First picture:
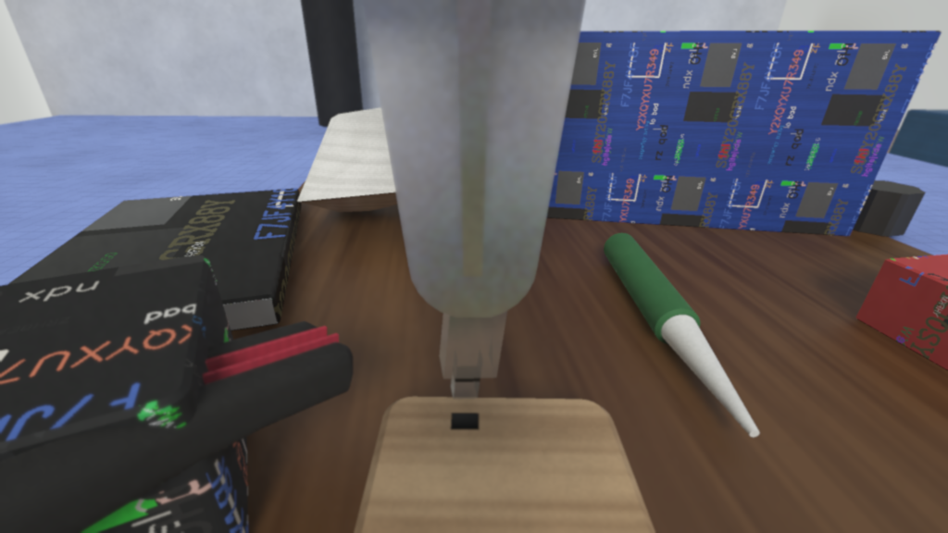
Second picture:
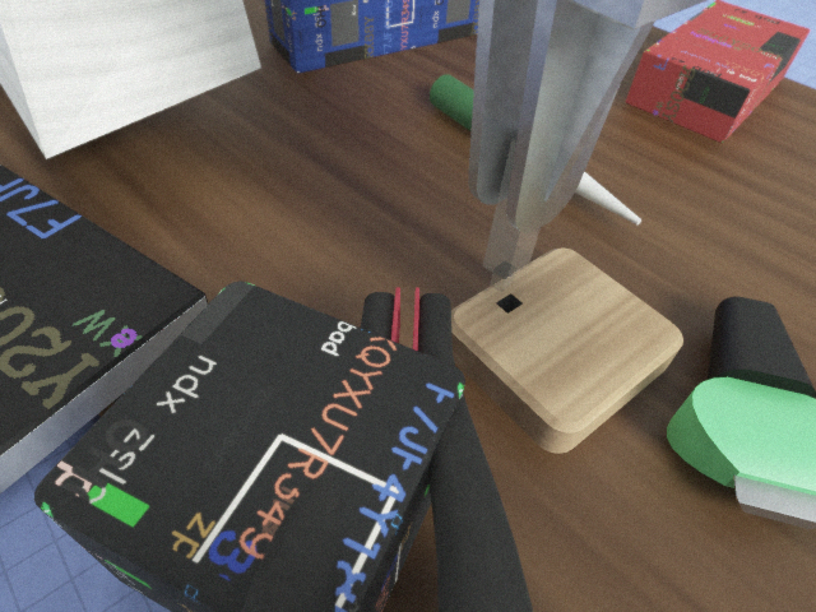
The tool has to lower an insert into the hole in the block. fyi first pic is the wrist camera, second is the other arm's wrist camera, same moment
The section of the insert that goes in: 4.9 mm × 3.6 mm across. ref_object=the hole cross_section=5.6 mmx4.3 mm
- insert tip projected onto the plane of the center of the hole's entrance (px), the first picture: (463, 407)
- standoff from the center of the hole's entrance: 4 mm
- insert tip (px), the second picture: (500, 284)

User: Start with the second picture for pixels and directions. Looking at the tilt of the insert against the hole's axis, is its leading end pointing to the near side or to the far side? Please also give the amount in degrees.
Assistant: near side, 6.4°

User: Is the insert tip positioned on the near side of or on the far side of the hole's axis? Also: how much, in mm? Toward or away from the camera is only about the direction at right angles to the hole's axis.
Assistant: far side, 2 mm

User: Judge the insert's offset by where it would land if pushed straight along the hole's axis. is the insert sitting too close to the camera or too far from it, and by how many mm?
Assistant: too far from the camera, 2 mm
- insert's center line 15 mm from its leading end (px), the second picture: (514, 235)

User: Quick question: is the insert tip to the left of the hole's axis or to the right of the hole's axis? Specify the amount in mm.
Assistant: left, 3 mm

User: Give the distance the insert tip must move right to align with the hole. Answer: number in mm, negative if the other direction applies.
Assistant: 3

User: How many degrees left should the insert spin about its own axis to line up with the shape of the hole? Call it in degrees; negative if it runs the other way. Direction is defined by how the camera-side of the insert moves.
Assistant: 10.1

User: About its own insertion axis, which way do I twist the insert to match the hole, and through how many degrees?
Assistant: Clockwise, through 10.1 degrees.
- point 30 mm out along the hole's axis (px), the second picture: (535, 210)
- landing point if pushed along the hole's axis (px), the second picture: (498, 295)
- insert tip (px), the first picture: (463, 392)
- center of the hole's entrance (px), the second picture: (509, 303)
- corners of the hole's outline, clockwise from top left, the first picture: (451, 412), (479, 412), (479, 430), (450, 429)
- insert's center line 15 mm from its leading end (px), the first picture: (471, 330)

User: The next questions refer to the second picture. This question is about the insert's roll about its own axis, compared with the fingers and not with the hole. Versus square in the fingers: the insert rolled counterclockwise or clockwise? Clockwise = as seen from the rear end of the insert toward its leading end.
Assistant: counterclockwise

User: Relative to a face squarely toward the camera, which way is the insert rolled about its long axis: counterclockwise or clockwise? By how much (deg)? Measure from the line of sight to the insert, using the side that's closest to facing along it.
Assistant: clockwise, 24.6°
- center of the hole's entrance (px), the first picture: (465, 421)

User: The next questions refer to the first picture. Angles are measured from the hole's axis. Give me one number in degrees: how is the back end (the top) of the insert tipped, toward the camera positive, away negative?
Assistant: -3.1°

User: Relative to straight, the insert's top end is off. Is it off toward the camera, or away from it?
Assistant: away

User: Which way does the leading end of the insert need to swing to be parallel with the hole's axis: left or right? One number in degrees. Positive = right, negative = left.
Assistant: 5.6

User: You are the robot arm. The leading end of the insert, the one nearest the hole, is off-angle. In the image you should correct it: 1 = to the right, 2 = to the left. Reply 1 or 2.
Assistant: 1
